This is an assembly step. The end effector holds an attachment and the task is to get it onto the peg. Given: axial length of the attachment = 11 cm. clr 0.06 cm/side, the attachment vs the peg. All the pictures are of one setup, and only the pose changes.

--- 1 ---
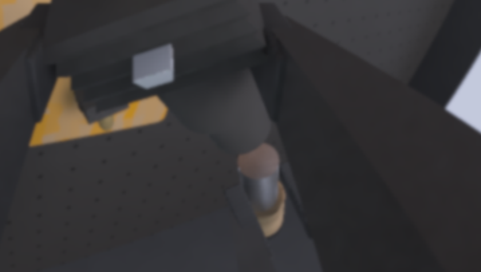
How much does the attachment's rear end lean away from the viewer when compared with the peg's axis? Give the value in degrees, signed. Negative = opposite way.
-4
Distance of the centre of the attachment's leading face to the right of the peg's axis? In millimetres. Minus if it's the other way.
-5
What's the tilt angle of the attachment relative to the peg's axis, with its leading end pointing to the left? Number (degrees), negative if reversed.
-14
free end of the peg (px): [258, 160]

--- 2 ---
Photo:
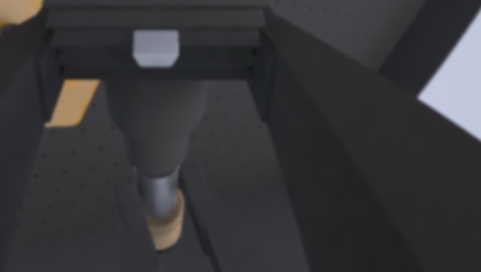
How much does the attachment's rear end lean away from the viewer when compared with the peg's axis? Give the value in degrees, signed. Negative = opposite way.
0
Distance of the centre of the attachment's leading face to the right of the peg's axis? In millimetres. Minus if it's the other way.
0
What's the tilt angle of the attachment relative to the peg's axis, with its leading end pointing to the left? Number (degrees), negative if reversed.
0
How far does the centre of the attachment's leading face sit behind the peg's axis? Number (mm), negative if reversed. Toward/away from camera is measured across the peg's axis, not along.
0
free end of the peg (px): [156, 159]
